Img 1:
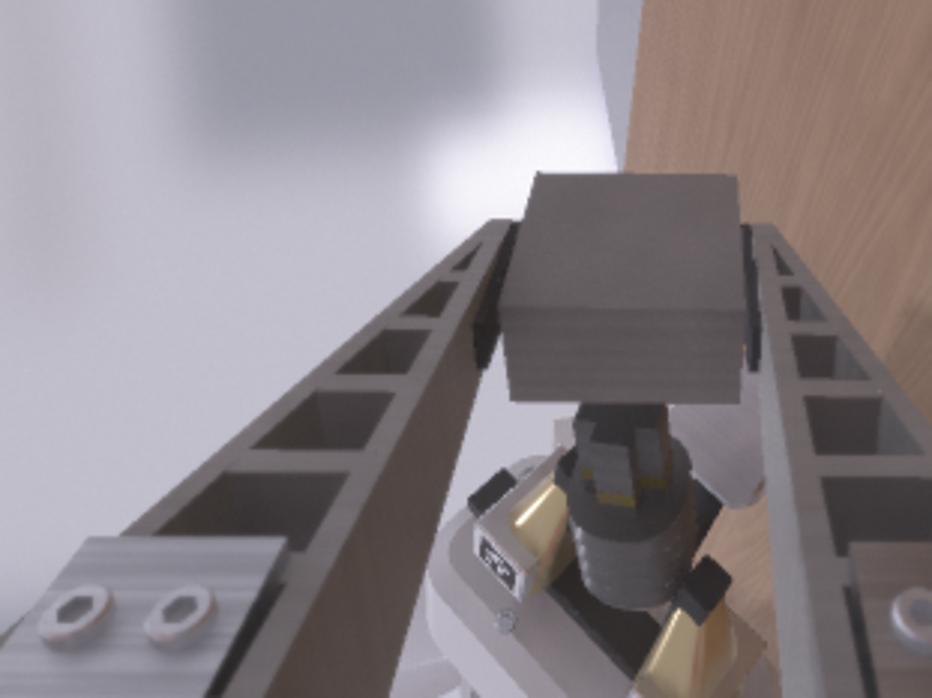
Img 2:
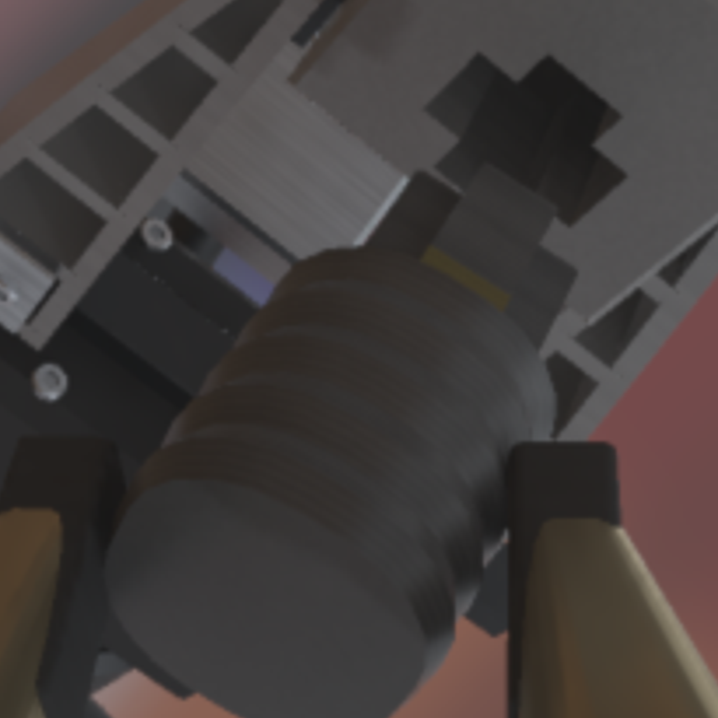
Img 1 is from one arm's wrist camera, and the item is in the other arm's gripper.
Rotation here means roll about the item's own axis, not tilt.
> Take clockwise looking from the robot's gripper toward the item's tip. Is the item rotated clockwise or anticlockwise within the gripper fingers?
Clockwise
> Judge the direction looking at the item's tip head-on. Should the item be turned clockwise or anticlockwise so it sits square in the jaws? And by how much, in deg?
28° clockwise
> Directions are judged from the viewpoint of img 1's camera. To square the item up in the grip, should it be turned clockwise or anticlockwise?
Clockwise
